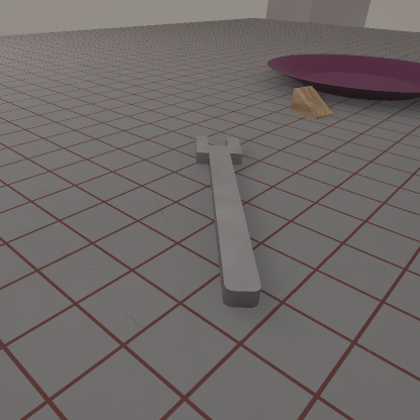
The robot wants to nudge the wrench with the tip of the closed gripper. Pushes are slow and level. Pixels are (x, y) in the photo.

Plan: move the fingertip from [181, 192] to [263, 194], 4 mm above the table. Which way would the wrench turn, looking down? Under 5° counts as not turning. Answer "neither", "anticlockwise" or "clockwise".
anticlockwise
